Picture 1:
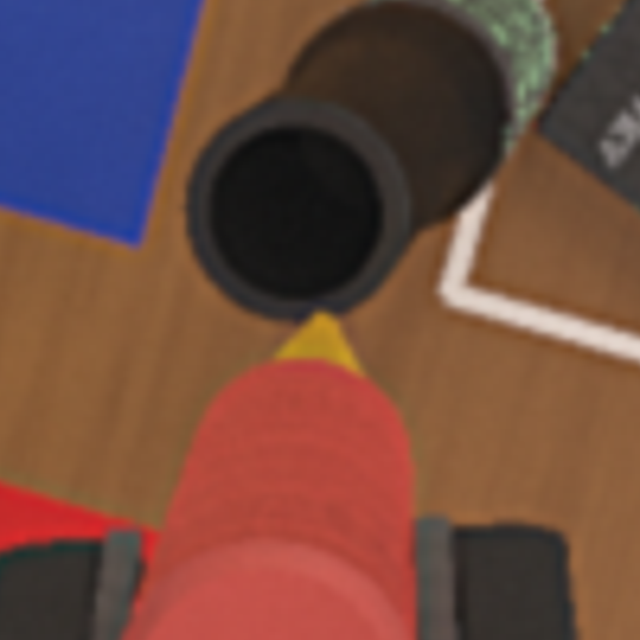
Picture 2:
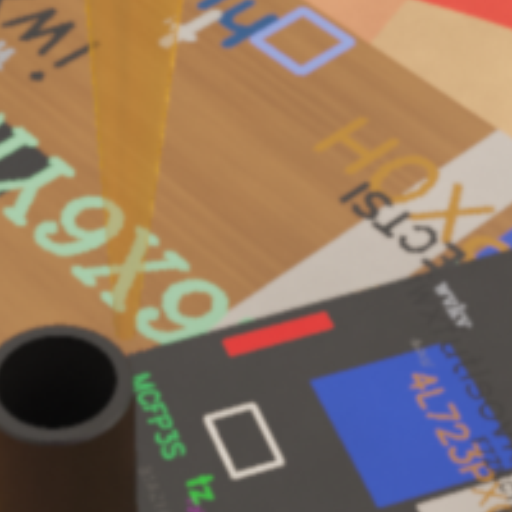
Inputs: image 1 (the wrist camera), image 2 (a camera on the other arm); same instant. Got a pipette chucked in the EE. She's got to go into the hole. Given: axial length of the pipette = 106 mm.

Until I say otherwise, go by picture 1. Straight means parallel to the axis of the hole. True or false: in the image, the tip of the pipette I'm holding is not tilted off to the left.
False

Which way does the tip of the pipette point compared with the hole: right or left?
Left

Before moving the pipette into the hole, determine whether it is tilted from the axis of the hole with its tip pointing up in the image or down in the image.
Down

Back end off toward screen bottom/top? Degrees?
Toward screen top, 2°

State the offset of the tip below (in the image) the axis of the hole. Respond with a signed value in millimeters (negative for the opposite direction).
7.6

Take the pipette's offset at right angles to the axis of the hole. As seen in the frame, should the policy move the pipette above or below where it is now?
Above

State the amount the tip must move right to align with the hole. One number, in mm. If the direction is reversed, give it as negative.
-3.8

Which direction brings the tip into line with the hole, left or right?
Left
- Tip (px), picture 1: x=322, y=328
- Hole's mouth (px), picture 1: x=295, y=213
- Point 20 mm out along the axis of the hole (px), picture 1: x=256, y=250
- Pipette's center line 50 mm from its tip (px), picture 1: x=304, y=449
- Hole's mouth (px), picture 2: x=56, y=381
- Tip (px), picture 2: x=125, y=333
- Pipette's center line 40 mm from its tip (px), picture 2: x=132, y=36
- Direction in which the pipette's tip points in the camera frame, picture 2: [-0.03, 0.77, 0.64]
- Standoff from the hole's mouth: 9.9 mm
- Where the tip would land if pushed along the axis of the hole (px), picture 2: x=126, y=388
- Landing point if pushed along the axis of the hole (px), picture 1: x=339, y=306

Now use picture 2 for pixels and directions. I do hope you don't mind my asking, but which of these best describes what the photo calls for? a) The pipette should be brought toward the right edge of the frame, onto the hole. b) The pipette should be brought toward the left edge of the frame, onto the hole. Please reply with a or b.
b

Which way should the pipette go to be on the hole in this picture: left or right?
left
